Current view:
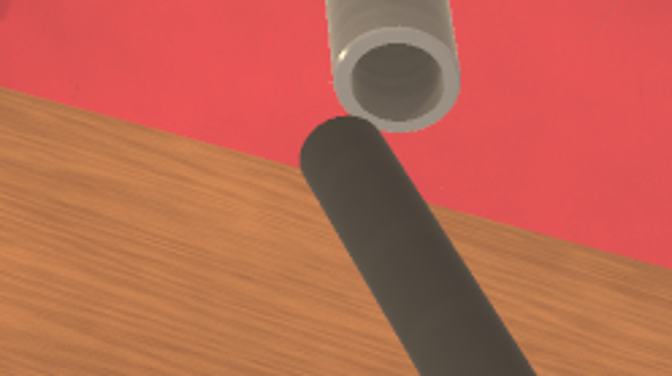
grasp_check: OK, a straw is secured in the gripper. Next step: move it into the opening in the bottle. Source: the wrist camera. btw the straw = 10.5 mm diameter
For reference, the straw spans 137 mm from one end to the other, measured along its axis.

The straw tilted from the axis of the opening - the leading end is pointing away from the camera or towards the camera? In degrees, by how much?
Away, 5.2°
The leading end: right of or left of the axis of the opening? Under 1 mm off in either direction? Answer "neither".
Left
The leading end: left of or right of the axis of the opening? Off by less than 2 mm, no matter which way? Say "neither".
Left
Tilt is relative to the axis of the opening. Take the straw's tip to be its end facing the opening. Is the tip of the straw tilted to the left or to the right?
The tip is tilted to the left.
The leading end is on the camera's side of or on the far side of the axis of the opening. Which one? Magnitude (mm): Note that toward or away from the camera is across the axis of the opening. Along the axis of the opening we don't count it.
Camera's side, 0.2 mm
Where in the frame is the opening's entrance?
(397, 83)
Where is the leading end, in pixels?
(342, 155)
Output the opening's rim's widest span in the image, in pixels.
94 px
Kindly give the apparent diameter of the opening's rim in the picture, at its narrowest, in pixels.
78 px
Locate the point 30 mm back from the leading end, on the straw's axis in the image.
(437, 308)
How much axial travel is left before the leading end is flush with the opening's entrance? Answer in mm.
12.9 mm
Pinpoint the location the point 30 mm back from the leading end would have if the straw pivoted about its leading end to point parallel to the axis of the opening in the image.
(361, 340)
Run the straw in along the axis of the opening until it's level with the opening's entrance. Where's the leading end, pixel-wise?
(335, 84)
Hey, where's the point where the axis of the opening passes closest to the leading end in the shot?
(407, 153)
